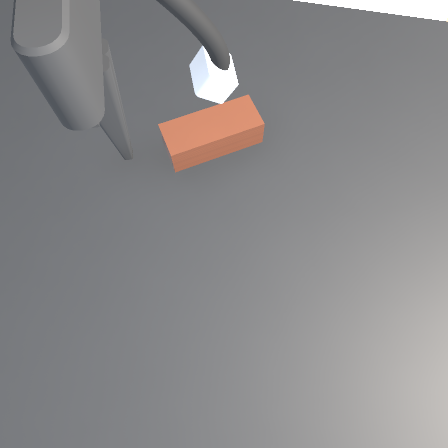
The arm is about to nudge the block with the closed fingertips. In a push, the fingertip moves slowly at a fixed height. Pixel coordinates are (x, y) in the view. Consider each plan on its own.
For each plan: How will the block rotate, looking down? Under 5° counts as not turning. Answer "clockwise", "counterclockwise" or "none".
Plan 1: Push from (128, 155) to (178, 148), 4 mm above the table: none
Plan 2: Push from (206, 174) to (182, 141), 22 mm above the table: clockwise
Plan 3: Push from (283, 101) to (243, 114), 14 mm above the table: none
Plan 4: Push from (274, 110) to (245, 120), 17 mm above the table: none
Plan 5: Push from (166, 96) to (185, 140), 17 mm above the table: counterclockwise
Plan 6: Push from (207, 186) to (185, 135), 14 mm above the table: clockwise
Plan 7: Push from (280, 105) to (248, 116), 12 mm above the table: none
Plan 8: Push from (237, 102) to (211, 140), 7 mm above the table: clockwise
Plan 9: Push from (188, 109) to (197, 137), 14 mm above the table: counterclockwise
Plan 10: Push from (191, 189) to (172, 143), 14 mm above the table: clockwise
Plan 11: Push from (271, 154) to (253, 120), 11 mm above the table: counterclockwise
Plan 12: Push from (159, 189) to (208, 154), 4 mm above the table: clockwise
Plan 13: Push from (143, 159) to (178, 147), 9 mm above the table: none
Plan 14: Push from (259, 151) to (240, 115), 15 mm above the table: counterclockwise
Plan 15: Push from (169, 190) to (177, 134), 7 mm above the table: clockwise
